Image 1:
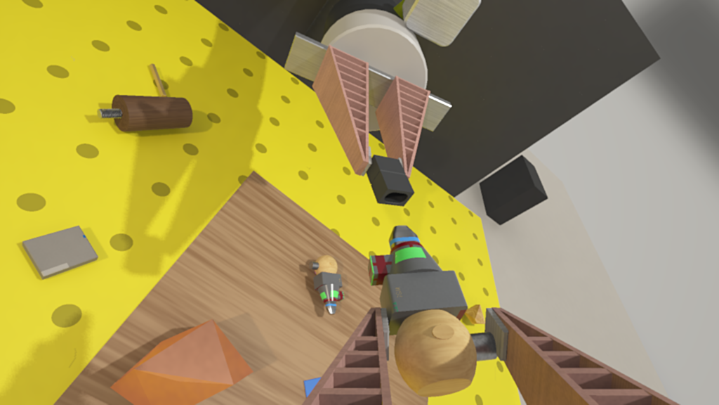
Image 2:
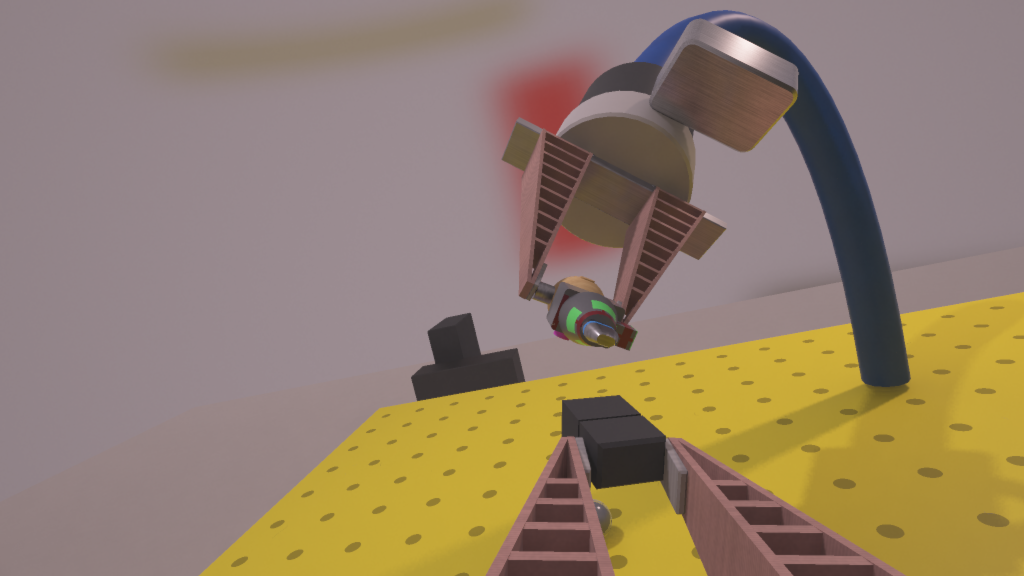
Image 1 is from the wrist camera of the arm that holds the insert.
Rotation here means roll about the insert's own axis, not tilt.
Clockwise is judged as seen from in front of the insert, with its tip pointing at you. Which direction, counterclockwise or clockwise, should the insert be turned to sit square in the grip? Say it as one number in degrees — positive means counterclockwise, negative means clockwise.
-6
